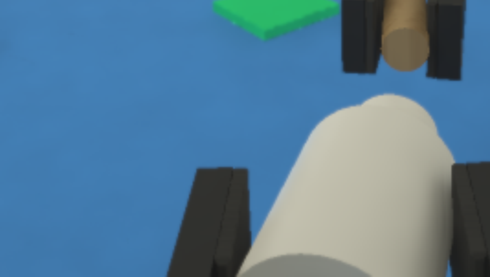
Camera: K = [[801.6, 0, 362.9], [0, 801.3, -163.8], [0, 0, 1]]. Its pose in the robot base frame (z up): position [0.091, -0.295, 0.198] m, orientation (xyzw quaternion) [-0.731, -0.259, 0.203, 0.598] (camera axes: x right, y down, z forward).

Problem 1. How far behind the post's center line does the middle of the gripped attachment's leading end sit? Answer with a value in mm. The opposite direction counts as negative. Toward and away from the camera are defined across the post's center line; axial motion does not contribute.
2

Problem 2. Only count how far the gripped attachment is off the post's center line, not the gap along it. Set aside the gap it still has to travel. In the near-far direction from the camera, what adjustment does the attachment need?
Move it nearer the camera.

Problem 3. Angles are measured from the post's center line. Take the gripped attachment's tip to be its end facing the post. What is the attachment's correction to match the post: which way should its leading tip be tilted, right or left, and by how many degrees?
Left, 10 degrees

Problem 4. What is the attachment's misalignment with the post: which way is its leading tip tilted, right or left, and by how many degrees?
Right, 10 degrees

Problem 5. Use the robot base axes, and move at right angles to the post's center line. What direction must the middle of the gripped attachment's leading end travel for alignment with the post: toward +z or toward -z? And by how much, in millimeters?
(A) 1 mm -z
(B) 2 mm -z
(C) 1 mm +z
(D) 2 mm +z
D

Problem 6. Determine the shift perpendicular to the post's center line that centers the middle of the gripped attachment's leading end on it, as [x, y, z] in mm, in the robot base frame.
[1.1, 0.8, 1.9]

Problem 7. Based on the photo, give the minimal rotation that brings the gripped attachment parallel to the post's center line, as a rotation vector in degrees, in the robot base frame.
[0, 0, 10]

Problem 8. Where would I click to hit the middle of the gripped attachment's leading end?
(394, 134)

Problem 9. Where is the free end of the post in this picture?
(405, 50)

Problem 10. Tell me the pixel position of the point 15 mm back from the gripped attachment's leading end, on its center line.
(370, 203)

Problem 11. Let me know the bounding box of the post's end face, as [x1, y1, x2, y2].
[381, 28, 429, 71]

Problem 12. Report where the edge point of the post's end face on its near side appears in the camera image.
(405, 27)

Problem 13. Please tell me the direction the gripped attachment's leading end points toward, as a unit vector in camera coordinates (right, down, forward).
[0.23, -0.21, 0.95]

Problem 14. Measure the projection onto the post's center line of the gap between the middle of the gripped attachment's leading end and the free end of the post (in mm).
21 mm
